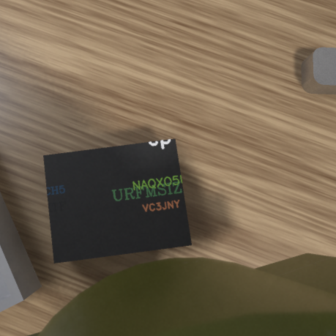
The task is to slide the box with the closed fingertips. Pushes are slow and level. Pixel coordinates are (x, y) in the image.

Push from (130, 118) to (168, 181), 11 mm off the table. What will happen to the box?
It slides, and turns clockwise by about 35° (seen from above).
